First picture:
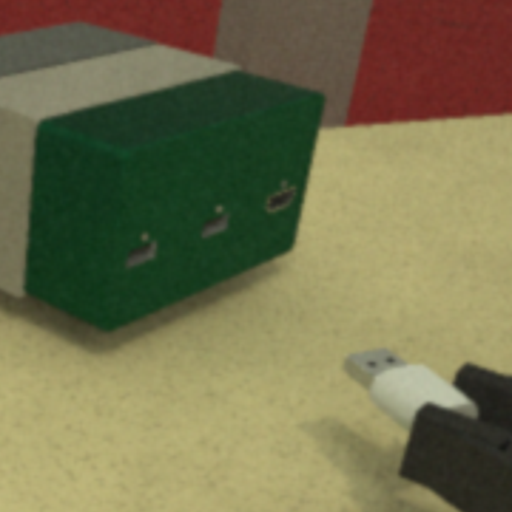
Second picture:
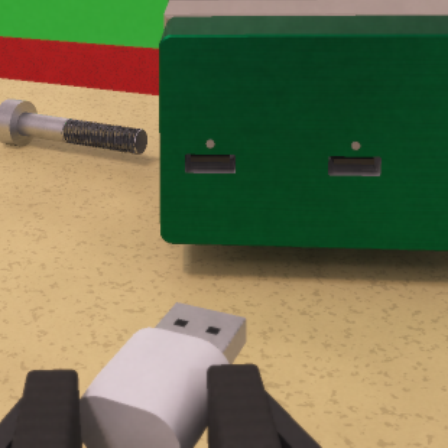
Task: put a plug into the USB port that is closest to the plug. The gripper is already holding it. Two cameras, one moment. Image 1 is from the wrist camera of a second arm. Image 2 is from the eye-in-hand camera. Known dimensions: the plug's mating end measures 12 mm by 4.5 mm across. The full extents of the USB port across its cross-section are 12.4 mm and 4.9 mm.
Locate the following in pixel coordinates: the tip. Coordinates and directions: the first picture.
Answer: (363, 358)
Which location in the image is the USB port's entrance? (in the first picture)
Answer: (141, 254)
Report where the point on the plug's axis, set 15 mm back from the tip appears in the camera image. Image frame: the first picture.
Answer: (405, 390)
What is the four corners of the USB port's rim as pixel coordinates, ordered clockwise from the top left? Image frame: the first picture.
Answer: (128, 251), (156, 240), (154, 256), (126, 268)
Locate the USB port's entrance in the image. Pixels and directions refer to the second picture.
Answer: (210, 163)
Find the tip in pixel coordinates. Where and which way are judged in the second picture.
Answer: (210, 321)
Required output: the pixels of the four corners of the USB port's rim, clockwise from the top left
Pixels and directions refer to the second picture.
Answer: (184, 154), (235, 154), (235, 173), (184, 172)
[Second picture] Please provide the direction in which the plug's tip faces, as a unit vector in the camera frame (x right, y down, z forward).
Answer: [0.47, -0.25, 0.85]
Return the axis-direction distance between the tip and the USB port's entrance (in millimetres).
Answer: 69.3
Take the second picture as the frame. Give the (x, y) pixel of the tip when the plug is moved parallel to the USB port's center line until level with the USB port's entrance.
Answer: (209, 175)
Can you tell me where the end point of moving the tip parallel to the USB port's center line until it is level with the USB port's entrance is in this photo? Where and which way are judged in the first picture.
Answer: (140, 264)
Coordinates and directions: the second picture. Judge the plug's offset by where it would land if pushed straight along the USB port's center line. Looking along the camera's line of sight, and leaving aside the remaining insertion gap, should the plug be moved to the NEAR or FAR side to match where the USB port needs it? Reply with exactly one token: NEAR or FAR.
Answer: NEAR
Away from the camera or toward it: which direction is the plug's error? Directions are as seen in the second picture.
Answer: Away from the camera.
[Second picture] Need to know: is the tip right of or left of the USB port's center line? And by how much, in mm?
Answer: 0.2 mm left
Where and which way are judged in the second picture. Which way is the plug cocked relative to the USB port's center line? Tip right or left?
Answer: Right
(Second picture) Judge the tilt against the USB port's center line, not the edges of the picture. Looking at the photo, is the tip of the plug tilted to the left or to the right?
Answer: To the right.
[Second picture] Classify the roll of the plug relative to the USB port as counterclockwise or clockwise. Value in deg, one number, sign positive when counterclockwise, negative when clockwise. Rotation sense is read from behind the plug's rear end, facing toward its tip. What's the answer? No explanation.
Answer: 1
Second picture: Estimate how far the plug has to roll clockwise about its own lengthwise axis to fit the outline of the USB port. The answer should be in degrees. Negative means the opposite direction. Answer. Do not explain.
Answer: 1
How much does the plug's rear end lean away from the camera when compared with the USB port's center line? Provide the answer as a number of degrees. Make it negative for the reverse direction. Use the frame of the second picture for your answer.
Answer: 1
